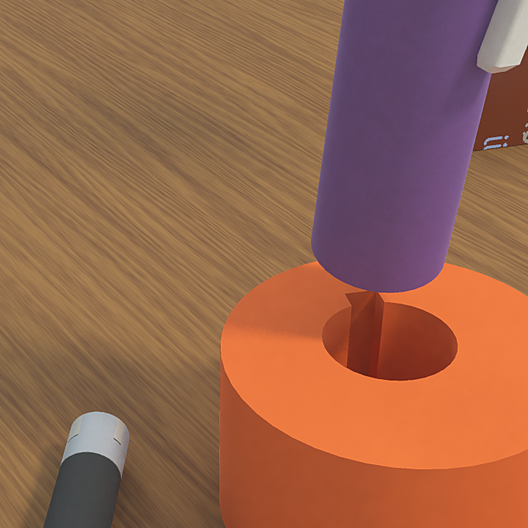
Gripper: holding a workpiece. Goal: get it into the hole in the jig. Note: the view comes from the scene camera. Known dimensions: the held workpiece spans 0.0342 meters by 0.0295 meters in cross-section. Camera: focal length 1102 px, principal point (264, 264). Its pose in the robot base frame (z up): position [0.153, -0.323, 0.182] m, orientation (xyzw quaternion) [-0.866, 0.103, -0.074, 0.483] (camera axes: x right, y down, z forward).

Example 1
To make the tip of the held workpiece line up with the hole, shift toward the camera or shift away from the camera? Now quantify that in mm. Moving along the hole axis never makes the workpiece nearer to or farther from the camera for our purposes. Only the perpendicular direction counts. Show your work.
Bottom at (378, 247), hole at (389, 339)
Gap along the axis ≈ 17.9 mm
Pushed straight in, it lands at (371, 314)
Its miss has a component of 22.3 px away from the camera
Scale that way ≈ 2.53 px/mm
Offset = 22.3 / 2.53 = 8.8 mm
So: 8.8 mm toward
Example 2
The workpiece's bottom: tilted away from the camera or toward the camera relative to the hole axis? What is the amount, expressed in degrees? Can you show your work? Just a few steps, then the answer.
If it were straight, the workpiece would be seen about 60° from end-on
It's seen about 51° from end-on
Its top leans 60 - 51 = 9° toward the camera, so its bottom points away from the camera
So: 9° away
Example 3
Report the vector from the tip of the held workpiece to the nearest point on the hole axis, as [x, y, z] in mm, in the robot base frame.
[0.7, -9.9, 0.0]
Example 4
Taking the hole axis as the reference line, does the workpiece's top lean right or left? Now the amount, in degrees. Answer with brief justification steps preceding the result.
Bottom at (378, 247)
50 mm back along its center line: (417, 44)
If it were straight, that would be at (399, 25)
The difference has a component of 19.6 px right
At about 5.26 px/mm, that's 19.6 / 5.26 = 3.7 mm
Its top leans asin(3.7 / 50) = 4° that way, so its bottom points left
So: 4° right
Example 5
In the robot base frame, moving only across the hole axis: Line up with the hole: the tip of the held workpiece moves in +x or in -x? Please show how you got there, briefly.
Move right ≈ 4.5 mm, along [0.92, -0.39, 0.00]
Move away from the camera ≈ -8.8 mm, along [0.39, 0.92, 0.00]
x: 4.5 × 0.92 + -8.8 × 0.39 = 0.7 mm
So: +x
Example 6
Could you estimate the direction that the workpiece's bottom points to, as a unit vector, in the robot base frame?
[-0.01, 0.17, -0.98]
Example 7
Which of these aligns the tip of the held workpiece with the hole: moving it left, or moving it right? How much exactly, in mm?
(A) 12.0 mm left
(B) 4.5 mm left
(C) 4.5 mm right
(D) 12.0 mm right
C
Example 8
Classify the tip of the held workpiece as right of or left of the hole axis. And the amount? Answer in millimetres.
4.5 mm left
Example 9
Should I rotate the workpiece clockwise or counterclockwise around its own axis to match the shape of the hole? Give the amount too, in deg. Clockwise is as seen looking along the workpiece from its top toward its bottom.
13° clockwise
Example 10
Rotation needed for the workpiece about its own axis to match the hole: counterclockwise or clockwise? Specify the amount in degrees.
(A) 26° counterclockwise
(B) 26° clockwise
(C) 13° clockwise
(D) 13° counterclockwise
C
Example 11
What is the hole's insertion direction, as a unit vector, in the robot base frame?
[0.00, 0.00, -1.00]
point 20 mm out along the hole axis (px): (398, 261)
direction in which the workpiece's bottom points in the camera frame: [-0.08, 0.75, 0.66]
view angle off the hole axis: 55°
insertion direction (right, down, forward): [-0.03, 0.85, 0.52]
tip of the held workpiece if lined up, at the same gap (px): (397, 270)
